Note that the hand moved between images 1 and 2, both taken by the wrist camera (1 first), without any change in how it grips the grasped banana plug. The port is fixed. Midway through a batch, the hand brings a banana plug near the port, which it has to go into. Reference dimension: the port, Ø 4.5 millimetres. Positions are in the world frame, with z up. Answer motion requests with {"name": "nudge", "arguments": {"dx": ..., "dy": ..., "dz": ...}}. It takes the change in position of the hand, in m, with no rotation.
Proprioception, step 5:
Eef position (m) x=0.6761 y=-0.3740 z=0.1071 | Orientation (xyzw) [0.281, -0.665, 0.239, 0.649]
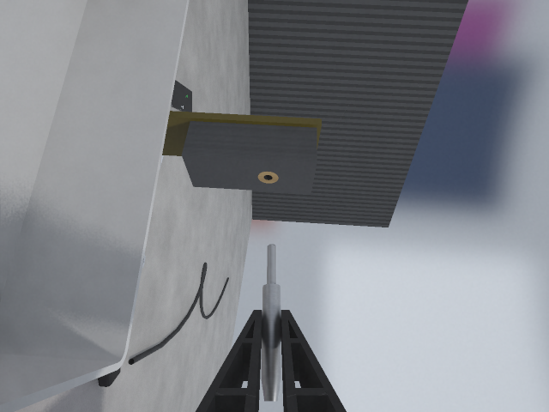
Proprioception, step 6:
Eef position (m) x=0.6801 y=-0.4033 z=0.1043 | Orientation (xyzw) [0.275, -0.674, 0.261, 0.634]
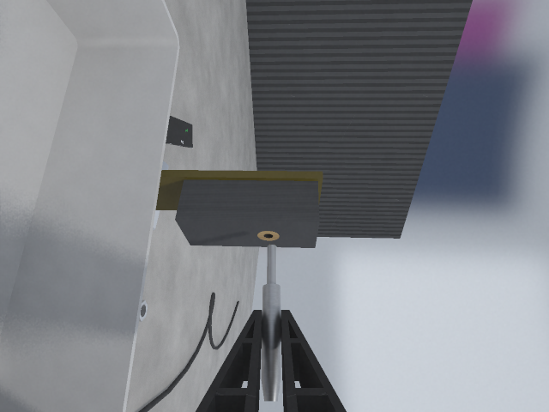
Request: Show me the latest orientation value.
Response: [0.275, -0.674, 0.261, 0.634]
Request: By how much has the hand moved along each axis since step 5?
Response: x=0.0040 y=-0.0293 z=-0.0028
